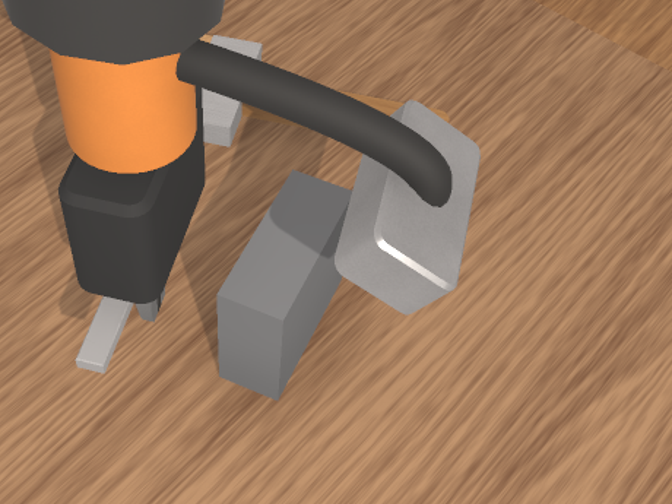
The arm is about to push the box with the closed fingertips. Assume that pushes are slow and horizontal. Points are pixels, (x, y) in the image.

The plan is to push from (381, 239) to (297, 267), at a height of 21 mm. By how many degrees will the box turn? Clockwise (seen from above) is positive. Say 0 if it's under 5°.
-30
